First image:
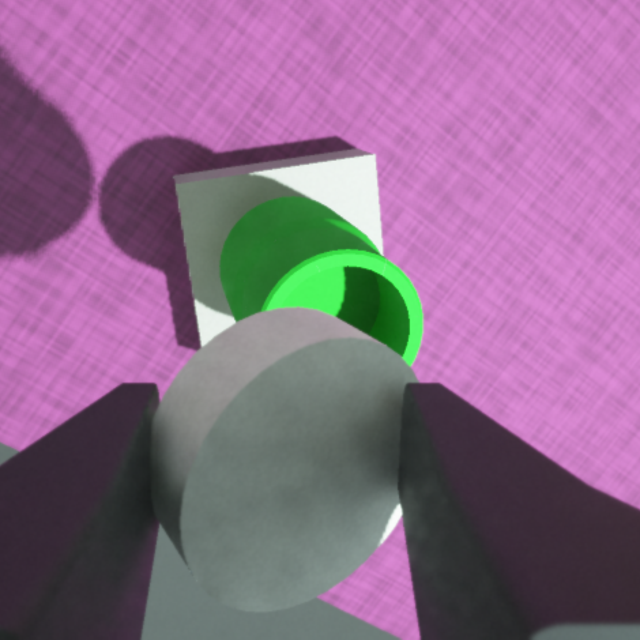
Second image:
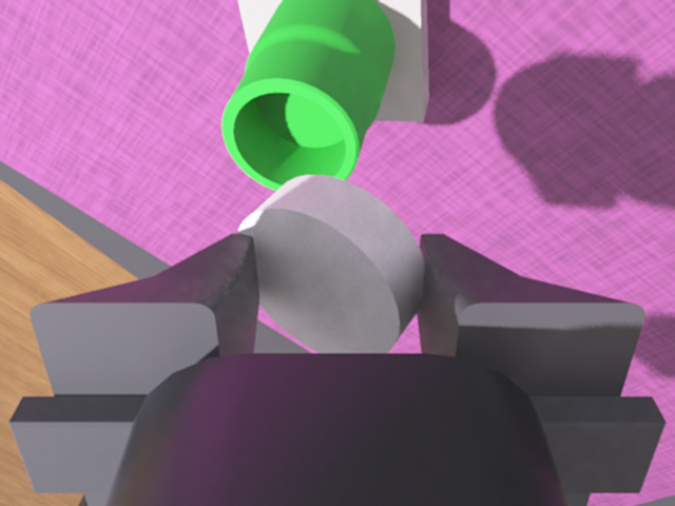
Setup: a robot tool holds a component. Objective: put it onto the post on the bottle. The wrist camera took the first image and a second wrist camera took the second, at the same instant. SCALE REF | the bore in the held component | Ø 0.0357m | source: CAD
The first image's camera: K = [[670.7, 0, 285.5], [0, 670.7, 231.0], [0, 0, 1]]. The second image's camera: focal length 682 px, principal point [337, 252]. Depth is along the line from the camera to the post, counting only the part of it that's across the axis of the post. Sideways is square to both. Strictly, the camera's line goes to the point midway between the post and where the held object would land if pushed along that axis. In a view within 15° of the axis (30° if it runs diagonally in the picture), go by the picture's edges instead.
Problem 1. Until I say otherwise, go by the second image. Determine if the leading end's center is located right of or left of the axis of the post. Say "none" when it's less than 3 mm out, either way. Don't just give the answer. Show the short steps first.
Leading end at [345, 253], post at [289, 143]
Gap along the axis ≈ 34.0 mm
Pushed straight on, it lands at [373, 155]
Its miss has a component of 83.8 px right
Scale that way ≈ 4.11 px/mm
Offset = 83.8 / 4.11 = 20.4 mm
Answer: right
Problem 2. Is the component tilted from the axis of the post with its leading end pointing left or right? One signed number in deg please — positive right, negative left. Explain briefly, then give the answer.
Leading end at [345, 253]
10 mm back along its center line: [319, 282]
If it were straight, that would be at [335, 288]
The difference has a component of 16.7 px left
At about 5.04 px/mm, that's 16.7 / 5.04 = 3.3 mm
Its back end leans asin(3.3 / 10) = 19° that way, so its leading end points right
Answer: 19
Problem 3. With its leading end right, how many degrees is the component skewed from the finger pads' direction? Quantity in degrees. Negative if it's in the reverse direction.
32
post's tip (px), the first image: [342, 334]
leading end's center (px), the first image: [269, 432]
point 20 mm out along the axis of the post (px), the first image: [376, 378]
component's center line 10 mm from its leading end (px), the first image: [307, 467]
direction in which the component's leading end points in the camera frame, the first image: [-0.52, -0.23, 0.82]
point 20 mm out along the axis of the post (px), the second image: [266, 195]
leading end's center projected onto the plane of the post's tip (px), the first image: [237, 341]
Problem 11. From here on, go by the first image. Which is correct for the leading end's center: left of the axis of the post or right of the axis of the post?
left
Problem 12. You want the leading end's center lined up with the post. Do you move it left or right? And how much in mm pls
18.5 mm right
